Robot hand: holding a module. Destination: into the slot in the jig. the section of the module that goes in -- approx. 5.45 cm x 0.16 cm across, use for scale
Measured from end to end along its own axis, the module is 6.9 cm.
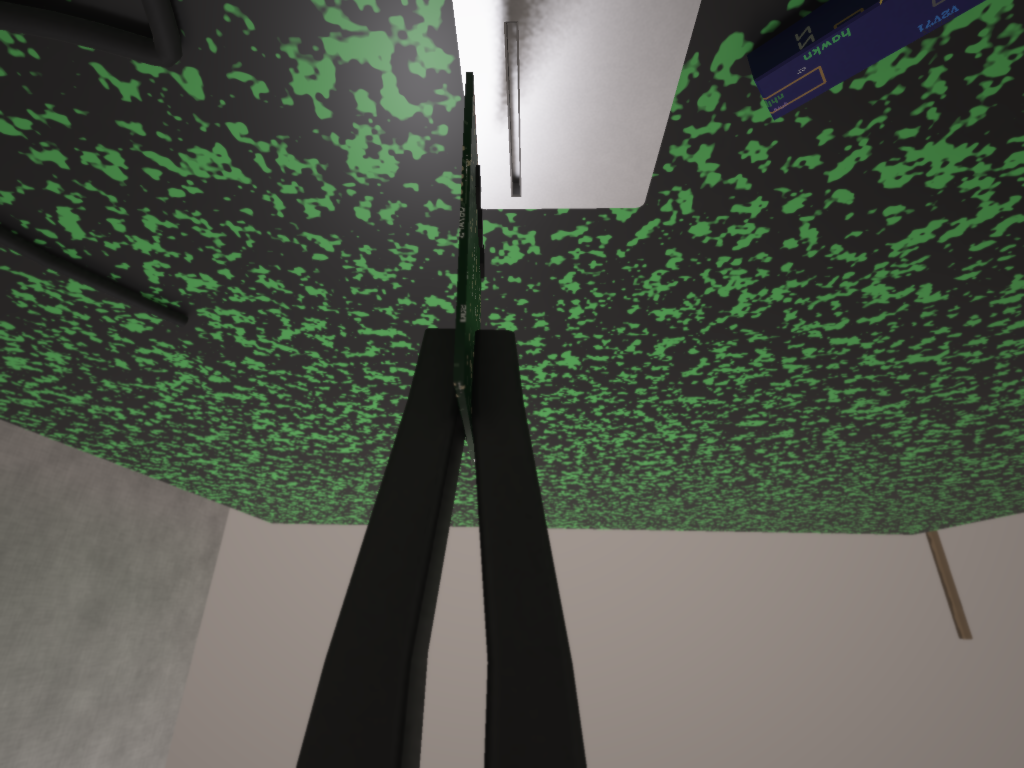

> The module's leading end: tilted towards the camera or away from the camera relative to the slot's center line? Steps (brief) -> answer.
Leading end at (475, 173)
50 mm back along its center line: (470, 348)
If it were straight, that would be at (464, 344)
The difference has a component of 4.7 px away from the camera
At about 2.25 px/mm, that's 4.7 / 2.25 = 2.1 mm
Its rear end leans asin(2.1 / 50) = 2° that way, so its leading end points towards the camera
So: Towards

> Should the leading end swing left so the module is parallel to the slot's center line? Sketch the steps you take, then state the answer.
Leading end at (475, 173)
50 mm back along its center line: (470, 348)
If it were straight, that would be at (464, 344)
The difference has a component of 6.4 px right
At about 4.65 px/mm, that's 6.4 / 4.65 = 1.4 mm
Its rear end leans asin(1.4 / 50) = 2° that way, so its leading end points left
So: No

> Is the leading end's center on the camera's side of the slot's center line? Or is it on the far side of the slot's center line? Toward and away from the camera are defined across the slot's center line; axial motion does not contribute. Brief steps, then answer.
Leading end at (475, 173), slot at (514, 124)
Gap along the axis ≈ 29.4 mm
Pushed straight in, it lands at (480, 96)
Its miss has a component of 25.8 px towards the camera
Scale that way ≈ 3.17 px/mm
Offset = 25.8 / 3.17 = 8.1 mm
So: Camera's side

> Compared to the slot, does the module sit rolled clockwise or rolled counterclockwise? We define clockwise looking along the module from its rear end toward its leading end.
Clockwise
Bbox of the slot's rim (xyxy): [506, 23, 519, 195]
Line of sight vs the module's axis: 45°
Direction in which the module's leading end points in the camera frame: [-0.01, -0.93, 0.38]
